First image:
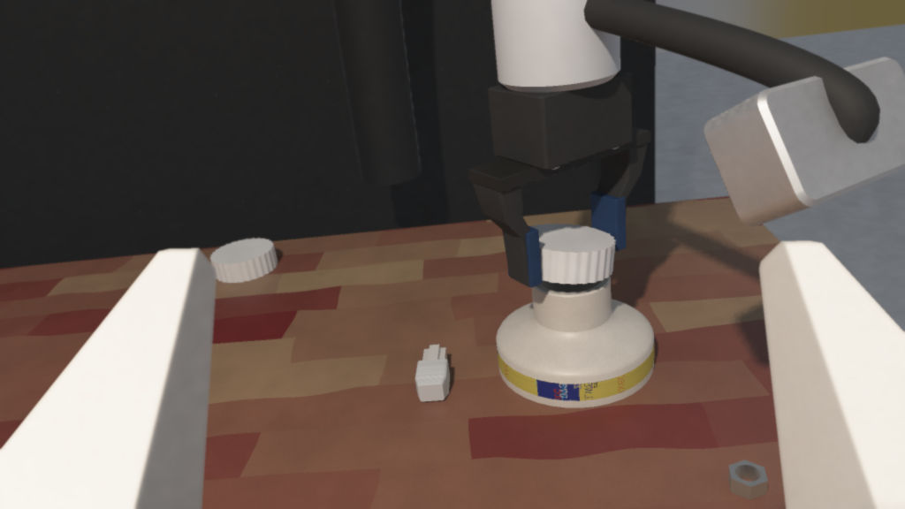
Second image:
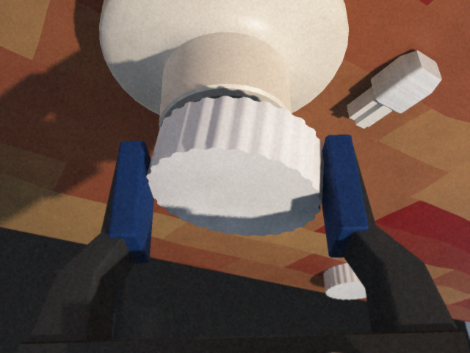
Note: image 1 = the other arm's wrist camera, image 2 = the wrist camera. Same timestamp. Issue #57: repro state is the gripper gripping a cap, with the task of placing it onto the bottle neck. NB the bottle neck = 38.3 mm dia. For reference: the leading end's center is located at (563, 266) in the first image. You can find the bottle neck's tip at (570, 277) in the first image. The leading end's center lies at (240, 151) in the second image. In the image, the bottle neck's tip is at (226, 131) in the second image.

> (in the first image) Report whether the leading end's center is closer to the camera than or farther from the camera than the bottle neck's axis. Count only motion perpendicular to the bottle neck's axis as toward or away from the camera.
Closer
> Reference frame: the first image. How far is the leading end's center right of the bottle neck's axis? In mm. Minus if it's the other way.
-3
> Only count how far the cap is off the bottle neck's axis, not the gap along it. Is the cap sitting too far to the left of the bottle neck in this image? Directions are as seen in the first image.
Yes
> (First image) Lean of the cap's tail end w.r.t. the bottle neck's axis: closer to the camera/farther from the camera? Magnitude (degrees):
6° farther
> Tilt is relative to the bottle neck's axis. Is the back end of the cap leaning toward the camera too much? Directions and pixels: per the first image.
No
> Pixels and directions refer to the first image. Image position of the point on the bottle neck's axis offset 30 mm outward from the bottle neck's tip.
(567, 220)
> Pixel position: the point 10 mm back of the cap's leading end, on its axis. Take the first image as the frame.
(565, 247)
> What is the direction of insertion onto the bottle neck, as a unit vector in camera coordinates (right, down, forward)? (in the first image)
[0.12, 0.91, 0.41]
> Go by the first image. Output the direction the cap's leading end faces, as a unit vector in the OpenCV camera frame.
[-0.02, 0.95, 0.32]
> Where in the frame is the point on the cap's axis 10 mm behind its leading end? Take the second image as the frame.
(235, 182)
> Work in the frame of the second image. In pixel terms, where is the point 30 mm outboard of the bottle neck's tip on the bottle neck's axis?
(227, 227)
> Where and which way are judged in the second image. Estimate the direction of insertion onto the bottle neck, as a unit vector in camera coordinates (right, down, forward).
[-0.02, -0.85, 0.52]
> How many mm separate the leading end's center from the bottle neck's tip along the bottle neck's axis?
7 mm
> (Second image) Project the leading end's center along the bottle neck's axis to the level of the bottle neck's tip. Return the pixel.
(239, 131)
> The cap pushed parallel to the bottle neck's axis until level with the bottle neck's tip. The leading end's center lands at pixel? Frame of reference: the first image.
(564, 280)
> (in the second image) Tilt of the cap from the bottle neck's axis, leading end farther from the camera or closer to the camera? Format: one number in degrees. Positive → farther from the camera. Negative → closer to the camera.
0
